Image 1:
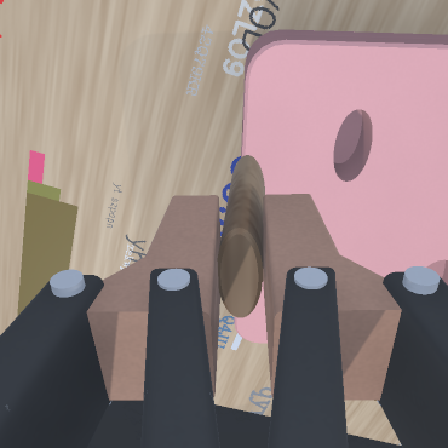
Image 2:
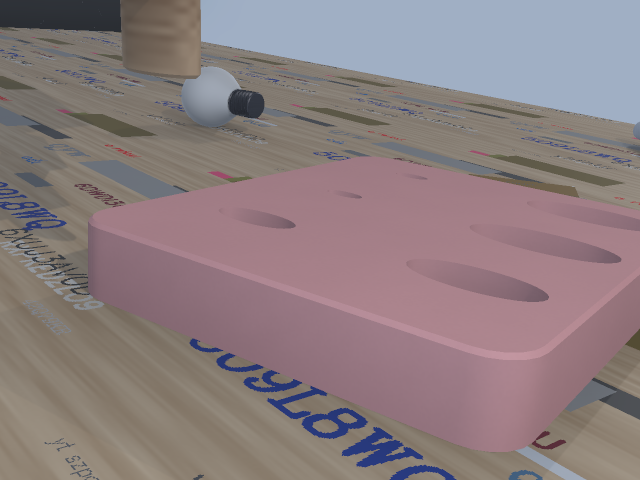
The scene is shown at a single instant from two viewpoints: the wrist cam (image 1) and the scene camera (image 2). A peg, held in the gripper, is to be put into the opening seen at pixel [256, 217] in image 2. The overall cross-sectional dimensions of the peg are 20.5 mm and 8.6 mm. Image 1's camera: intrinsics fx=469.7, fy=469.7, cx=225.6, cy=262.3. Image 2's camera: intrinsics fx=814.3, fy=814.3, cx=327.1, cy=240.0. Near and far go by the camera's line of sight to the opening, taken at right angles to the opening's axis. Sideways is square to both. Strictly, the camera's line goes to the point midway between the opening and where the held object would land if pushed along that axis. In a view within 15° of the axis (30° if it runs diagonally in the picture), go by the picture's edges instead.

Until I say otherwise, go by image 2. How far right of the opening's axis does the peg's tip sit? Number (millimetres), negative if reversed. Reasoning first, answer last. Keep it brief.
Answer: Leading end at [161, 73], opening at [256, 217]
Gap along the axis ≈ 37.1 mm
Pushed straight in, it lands at [157, 242]
Its miss has a component of 97.8 px left
Scale that way ≈ 4.23 px/mm
Offset = 97.8 / 4.23 = 23.1 mm
=> -23.1
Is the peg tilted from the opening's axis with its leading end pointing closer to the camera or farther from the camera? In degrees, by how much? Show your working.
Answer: If it were straight, the peg would be seen about 84° from end-on
It's seen about 82° from end-on
Its tail end leans 84 - 82 = 2° closer to the camera, so its leading end points farther from the camera
=> 2 degrees farther
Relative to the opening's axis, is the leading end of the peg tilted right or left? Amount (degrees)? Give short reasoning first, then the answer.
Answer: Leading end at [161, 73]
10 mm back along its center line: [160, 24]
If it were straight, that would be at [162, 24]
The difference has a component of 2.2 px left
At about 4.97 px/mm, that's 2.2 / 4.97 = 0.4 mm
Its tail end leans asin(0.4 / 10) = 2° that way, so its leading end points right
=> 2 degrees right
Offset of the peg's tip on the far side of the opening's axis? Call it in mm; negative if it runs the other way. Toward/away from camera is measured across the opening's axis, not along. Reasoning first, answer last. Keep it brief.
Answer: Image 2: leading end at [161, 73], opening at [256, 217]
Image 1: leading end at [247, 193], opening at [352, 147]
Let g be the gap along the axis, d the offset away from image 2's camera, and s the offset to the right in image 2
s ≈ -23.1 mm
In image 2 it looks 28.8 mm out along the axis: 0.96 g + 0.27 d + 0.02 s = 28.8
In image 1 it looks -26.6 mm across the axis (right is positive): 0.99 d + 0.11 s = -26.6
Solving: g = 37.3 mm, d = -24.3 mm
=> -24.3
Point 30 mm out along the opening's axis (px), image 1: [375, 188]
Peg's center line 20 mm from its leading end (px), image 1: [243, 234]
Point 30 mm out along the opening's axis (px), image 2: [263, 99]
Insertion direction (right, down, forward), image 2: [-0.08, 0.95, 0.29]
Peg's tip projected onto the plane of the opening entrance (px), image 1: [245, 140]
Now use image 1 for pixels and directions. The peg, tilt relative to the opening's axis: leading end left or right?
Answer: Right
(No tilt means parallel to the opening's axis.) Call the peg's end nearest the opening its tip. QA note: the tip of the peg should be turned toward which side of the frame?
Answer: Left
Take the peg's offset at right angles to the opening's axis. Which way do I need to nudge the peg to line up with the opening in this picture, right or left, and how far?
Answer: Right, 30.6 mm
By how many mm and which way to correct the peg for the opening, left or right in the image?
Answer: 30.6 mm right
